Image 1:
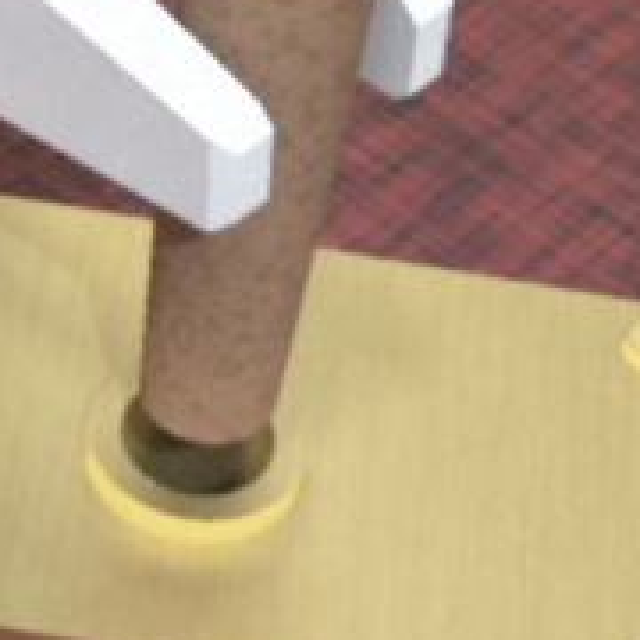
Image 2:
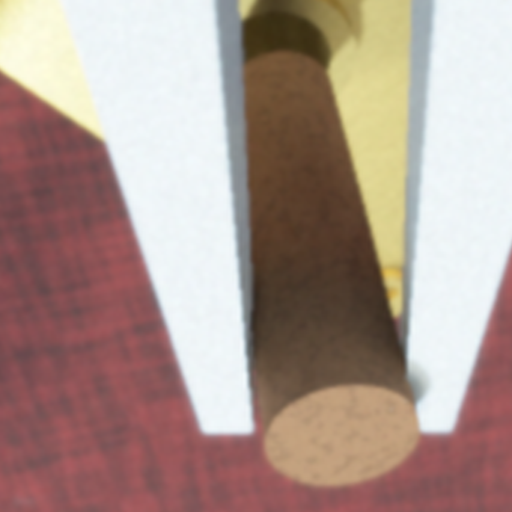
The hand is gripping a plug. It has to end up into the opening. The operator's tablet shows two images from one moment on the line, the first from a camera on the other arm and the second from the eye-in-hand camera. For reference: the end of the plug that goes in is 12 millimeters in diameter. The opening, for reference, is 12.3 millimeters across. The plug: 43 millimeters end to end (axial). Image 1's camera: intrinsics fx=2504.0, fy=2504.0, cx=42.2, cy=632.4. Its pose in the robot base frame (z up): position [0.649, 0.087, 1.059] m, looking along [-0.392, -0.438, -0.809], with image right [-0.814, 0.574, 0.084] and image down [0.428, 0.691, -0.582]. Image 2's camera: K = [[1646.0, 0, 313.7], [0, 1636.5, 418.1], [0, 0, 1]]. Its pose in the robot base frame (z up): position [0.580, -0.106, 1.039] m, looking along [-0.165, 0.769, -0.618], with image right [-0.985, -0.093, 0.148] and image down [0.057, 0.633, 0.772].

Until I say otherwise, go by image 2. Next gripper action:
It's lined up and straight, so guide it straight in.
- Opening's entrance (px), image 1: (197,435)
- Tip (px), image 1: (208,390)
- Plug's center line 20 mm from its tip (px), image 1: (240,199)
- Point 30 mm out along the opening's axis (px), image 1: (256,151)
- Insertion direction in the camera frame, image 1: [-0.08, 0.58, 0.81]
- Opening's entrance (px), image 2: (270,62)
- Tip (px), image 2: (278,96)
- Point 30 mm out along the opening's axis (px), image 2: (315,279)
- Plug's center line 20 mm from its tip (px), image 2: (305,238)
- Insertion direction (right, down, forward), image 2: [-0.15, -0.77, 0.62]
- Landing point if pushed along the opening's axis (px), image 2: (271,62)
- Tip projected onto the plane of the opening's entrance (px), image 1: (199,434)
